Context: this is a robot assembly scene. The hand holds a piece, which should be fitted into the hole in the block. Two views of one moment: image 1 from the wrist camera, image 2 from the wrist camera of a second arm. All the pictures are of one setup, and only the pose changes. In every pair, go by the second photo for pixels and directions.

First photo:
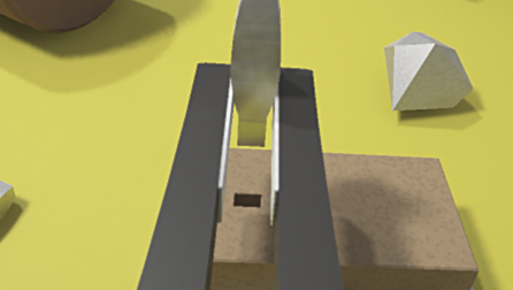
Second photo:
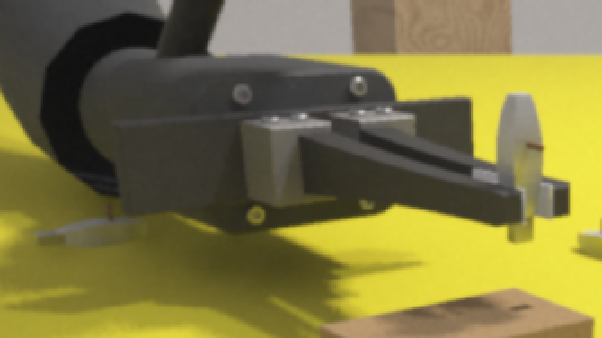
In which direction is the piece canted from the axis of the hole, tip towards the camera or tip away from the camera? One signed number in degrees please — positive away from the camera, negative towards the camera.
0

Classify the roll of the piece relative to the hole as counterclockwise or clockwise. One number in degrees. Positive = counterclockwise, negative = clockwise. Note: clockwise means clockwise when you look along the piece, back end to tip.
0

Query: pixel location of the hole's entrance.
[520, 307]

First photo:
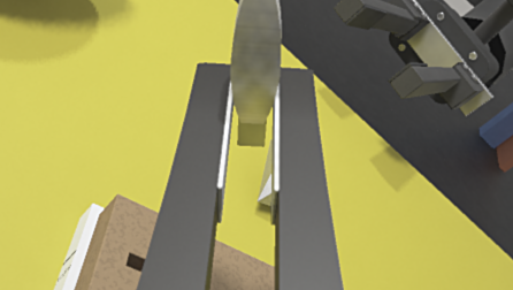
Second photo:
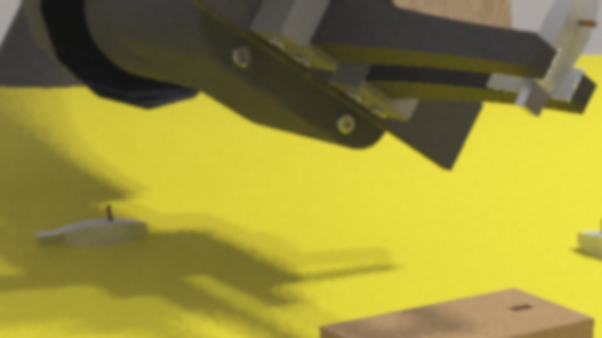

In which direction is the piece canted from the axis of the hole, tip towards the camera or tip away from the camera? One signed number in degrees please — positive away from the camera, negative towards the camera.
-23

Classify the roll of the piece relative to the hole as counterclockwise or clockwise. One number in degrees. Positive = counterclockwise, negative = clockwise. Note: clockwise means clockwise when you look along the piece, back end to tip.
0

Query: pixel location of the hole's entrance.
[520, 307]

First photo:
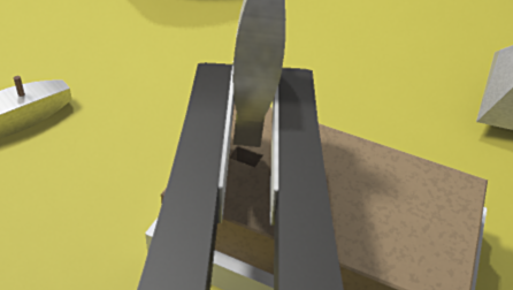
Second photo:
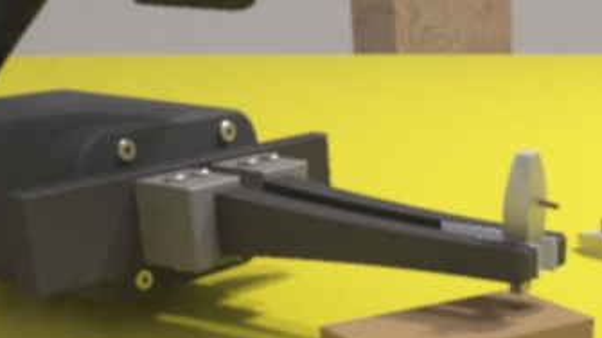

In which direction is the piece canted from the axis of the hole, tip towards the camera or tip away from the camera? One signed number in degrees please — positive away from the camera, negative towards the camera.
6

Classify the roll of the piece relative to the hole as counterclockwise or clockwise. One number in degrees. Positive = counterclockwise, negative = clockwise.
23

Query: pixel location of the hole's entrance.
[520, 307]

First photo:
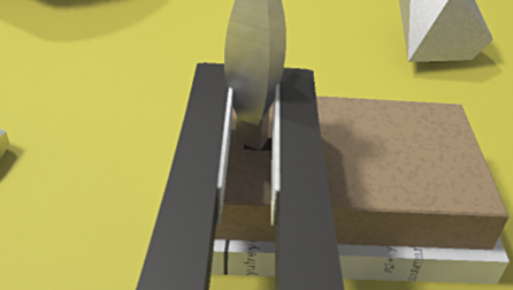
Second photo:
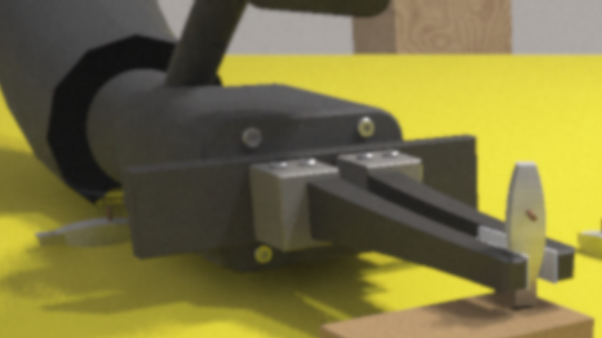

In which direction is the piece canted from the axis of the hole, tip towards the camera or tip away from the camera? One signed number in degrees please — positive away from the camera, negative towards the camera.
0

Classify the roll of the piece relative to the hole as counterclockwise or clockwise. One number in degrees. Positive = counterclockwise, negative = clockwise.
-24

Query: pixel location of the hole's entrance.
[520, 307]
